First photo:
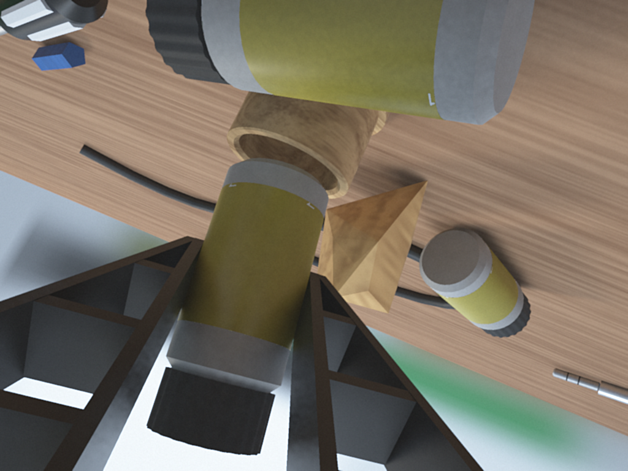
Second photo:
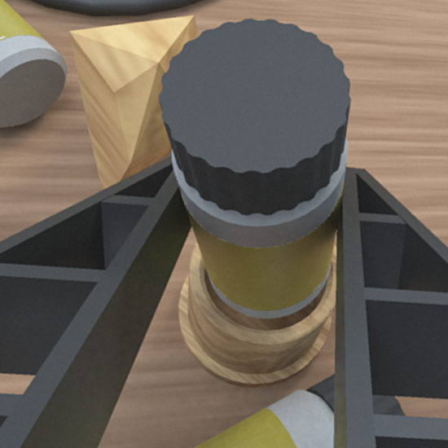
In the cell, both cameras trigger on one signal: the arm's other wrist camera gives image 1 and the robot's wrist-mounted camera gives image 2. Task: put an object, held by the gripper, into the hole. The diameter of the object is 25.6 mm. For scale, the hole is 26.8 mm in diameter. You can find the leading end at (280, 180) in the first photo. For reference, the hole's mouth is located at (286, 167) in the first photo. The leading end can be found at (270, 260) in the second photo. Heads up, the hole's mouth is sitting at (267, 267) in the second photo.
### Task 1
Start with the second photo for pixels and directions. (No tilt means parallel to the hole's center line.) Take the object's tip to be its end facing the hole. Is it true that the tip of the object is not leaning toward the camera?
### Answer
Yes
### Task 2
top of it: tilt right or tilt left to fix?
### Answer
right
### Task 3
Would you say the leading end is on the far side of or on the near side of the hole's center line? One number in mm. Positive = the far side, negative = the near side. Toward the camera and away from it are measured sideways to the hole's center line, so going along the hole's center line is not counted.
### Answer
-0.1
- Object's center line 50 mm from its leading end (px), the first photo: (219, 385)
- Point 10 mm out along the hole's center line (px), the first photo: (270, 202)
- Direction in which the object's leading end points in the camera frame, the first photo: [0.24, -0.92, 0.30]
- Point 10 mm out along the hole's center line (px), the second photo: (273, 246)
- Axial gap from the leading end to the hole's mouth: 3.9 mm
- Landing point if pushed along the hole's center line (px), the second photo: (267, 268)
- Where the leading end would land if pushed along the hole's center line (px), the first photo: (286, 167)
